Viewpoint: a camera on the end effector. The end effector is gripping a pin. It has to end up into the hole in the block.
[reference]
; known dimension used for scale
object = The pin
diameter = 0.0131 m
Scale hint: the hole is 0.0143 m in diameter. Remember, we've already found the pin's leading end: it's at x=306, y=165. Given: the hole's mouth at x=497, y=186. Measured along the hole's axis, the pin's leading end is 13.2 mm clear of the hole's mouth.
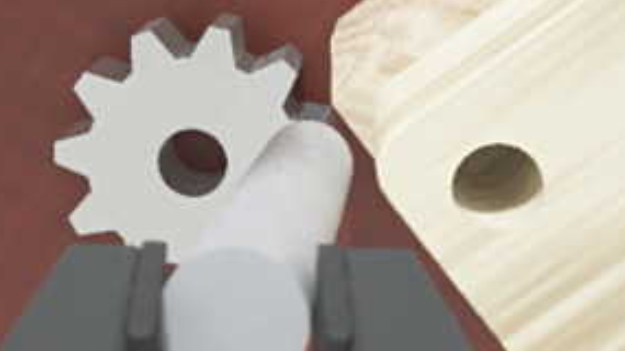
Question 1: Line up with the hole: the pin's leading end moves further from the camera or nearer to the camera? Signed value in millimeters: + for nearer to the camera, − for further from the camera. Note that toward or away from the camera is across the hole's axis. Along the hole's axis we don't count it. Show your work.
Tip at x=306, y=165, hole at x=497, y=186
Gap along the axis ≈ 13.2 mm
Pushed straight in, it lands at x=308, y=135
Its miss has a component of 78.5 px nearer to the camera
Scale that way ≈ 6.16 px/mm
Offset = 78.5 / 6.16 = 12.7 mm
=> -12.7
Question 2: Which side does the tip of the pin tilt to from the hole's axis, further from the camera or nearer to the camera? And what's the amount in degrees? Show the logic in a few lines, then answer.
Tip at x=306, y=165
50 mm back along its center line: x=269, y=244
If it were straight, that would be at x=299, y=328
The difference has a component of 83.4 px nearer to the camera
At about 8.65 px/mm, that's 83.4 / 8.65 = 9.6 mm
Its back end leans asin(9.6 / 50) = 11° that way, so its tip points further from the camera
=> Further, 11 degrees
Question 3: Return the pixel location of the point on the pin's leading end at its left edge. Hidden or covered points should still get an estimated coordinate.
x=262, y=172
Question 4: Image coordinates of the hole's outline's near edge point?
x=491, y=143
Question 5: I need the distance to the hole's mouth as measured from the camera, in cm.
21.4 cm
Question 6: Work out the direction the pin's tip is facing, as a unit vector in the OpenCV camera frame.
[0.06, -0.05, 1.00]
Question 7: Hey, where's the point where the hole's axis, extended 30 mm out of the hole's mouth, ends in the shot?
x=524, y=269
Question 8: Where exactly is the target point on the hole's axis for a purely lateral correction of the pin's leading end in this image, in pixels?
x=508, y=220
